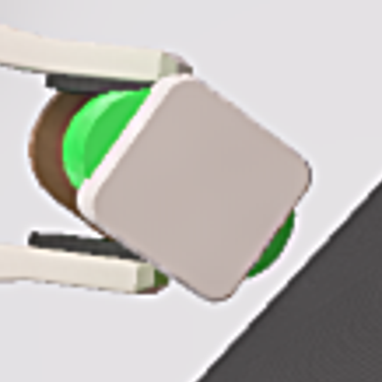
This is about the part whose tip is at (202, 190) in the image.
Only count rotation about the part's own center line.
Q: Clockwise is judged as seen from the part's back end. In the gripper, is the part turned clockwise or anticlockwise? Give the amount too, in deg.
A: 29° anticlockwise
